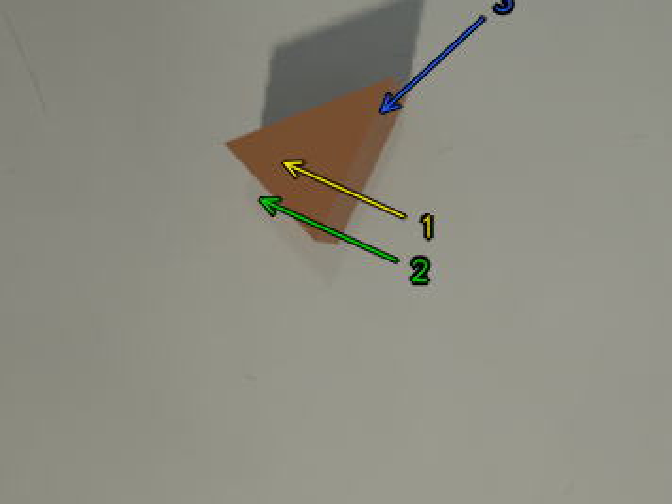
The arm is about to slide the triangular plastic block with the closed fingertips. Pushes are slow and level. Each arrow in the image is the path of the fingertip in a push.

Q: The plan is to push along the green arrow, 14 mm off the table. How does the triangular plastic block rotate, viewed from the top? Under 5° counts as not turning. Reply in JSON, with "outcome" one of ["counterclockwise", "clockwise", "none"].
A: {"outcome": "clockwise"}
